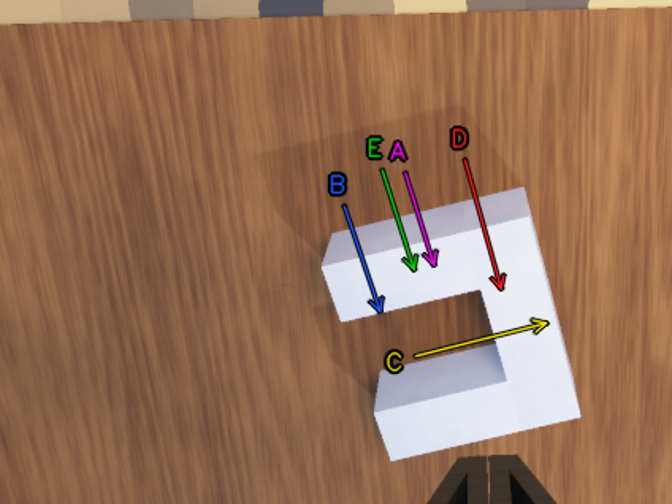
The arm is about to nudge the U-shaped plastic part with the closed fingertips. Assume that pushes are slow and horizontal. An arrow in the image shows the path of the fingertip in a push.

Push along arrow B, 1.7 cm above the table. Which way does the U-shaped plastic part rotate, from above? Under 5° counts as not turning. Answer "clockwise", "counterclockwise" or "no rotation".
counterclockwise
